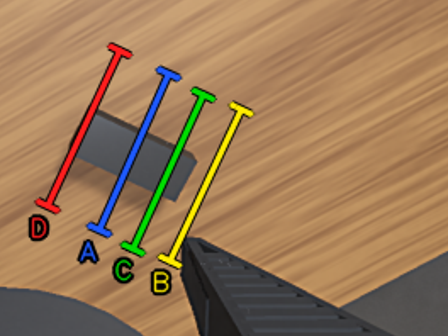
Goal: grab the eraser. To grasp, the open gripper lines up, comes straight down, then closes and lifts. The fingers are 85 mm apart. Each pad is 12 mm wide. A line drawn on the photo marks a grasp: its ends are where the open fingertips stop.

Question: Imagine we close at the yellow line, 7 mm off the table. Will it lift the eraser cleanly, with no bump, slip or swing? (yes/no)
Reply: no
